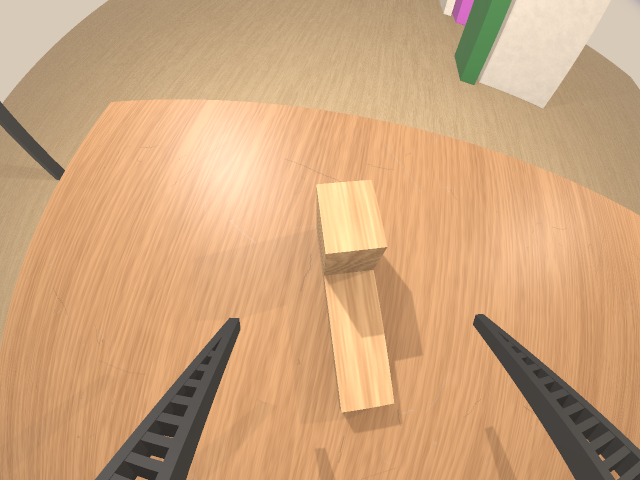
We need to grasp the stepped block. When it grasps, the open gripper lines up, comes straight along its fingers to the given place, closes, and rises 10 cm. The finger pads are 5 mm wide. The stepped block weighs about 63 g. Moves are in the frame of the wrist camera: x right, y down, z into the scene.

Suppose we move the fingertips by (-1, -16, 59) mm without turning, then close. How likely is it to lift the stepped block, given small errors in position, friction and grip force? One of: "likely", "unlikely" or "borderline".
likely
